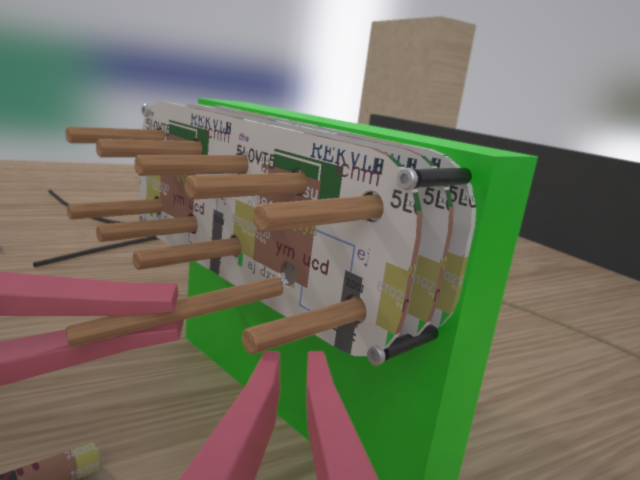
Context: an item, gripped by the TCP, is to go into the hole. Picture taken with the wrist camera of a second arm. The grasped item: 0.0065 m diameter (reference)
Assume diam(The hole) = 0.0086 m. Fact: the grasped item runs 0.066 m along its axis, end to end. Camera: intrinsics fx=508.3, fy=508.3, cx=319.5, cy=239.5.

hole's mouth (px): [287, 274]
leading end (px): [280, 285]
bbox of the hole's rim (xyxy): [279, 261, 295, 286]
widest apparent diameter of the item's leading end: 16 px
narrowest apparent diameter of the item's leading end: 4 px
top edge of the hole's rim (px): [284, 261]
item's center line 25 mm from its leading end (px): [206, 303]
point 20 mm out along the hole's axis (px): [238, 284]
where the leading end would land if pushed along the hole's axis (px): [285, 284]
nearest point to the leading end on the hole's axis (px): [281, 275]
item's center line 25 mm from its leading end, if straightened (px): [216, 299]

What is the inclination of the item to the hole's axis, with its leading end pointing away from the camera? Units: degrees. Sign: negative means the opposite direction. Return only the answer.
-24

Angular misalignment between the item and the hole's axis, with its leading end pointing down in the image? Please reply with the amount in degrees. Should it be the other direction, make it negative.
-1

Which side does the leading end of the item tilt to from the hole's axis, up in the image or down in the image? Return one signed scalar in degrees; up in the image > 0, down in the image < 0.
1

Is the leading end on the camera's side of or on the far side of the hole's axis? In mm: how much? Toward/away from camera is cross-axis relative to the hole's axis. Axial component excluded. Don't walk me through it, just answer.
2 mm to the far side

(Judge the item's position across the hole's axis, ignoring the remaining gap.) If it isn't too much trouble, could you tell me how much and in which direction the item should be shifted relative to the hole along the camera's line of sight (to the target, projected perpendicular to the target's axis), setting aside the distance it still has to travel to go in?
2 mm toward the camera
